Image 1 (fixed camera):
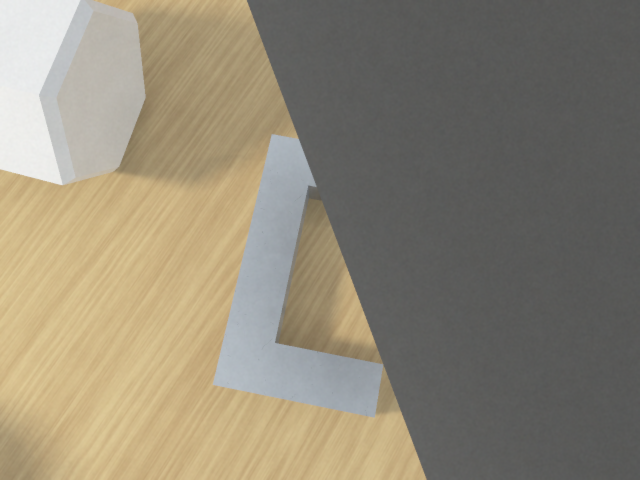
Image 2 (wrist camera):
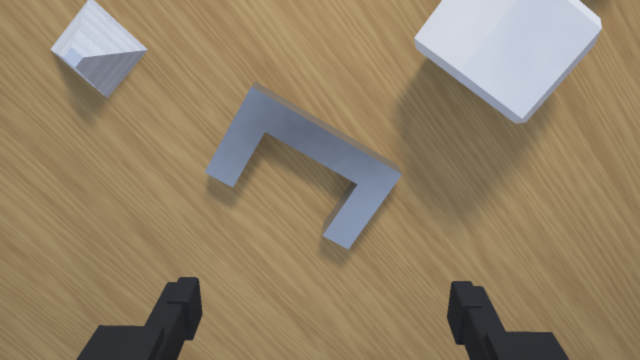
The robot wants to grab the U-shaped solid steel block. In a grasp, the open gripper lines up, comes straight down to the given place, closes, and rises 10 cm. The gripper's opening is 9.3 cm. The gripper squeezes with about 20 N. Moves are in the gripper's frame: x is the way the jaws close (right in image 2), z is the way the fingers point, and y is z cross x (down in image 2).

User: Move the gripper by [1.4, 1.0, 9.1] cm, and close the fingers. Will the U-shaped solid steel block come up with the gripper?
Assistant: Yes

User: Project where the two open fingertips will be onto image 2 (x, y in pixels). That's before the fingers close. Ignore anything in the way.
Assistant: [267, 213] and [434, 215]

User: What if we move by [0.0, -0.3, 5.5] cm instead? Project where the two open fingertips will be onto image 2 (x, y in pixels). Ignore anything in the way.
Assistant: [228, 222] and [422, 224]
